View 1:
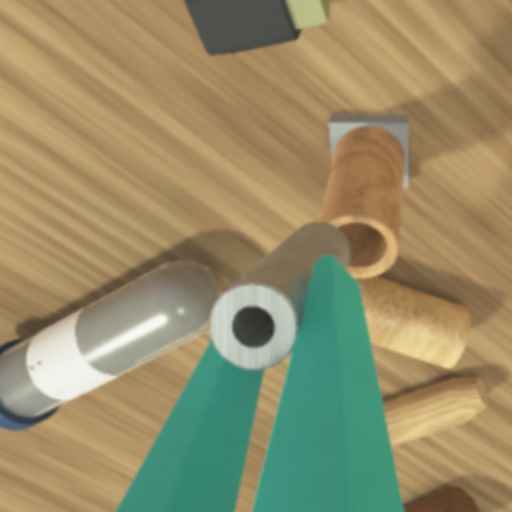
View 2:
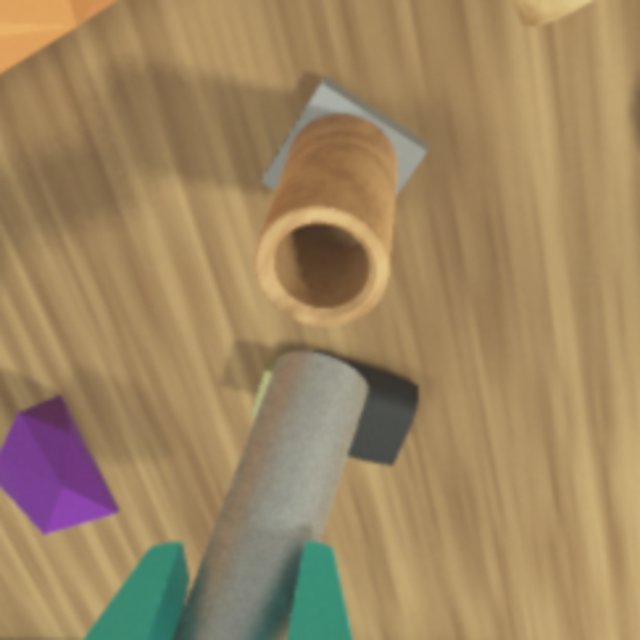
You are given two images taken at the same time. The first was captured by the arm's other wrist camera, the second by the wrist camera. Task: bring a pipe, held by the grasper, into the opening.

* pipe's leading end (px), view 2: (321, 378)
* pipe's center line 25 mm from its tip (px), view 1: (293, 281)
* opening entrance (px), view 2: (321, 269)
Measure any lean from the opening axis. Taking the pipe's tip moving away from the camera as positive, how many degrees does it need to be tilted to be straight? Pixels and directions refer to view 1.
-28°
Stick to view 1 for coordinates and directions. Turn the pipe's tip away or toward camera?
toward
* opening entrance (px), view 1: (357, 248)
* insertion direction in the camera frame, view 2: [0.00, -0.57, 0.82]
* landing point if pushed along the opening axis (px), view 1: (325, 218)
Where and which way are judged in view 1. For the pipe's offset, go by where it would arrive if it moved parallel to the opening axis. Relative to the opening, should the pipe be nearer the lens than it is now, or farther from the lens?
Farther
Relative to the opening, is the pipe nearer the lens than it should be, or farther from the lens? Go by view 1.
Nearer
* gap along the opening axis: 12.5 mm
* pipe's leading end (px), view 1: (318, 252)
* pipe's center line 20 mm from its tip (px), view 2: (280, 496)
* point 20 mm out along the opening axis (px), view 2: (306, 337)
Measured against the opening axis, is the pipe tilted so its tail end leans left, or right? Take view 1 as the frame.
left
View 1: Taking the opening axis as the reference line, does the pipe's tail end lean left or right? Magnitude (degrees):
8° left
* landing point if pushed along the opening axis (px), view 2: (329, 335)
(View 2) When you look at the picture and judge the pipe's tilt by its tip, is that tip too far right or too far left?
The tip is too far right.
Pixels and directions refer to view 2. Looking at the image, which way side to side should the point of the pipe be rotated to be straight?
Left
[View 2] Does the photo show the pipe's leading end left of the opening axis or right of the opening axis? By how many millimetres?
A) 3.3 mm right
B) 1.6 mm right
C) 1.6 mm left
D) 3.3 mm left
A
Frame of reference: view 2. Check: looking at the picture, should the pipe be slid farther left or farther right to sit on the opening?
Farther left
